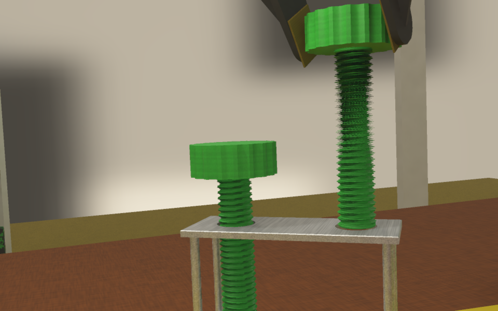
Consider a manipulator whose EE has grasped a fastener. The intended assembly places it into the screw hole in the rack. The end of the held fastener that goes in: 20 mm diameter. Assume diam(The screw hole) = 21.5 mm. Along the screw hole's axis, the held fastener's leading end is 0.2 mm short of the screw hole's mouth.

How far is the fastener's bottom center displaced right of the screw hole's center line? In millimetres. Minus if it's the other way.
1
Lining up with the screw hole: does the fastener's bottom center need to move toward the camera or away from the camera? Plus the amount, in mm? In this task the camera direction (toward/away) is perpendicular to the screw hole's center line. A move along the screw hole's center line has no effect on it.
Unclear from this view: probably between 1 mm toward and 10 mm away. A closer look or another angle would help.
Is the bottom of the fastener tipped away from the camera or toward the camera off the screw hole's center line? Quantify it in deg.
0°
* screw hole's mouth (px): (355, 226)
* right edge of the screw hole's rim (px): (377, 226)
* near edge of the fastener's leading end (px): (357, 229)
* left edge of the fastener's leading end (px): (339, 225)
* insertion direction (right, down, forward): [0.04, 1.00, 0.07]
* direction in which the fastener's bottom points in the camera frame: [0.04, 1.00, 0.07]
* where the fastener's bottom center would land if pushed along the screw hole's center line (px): (356, 226)
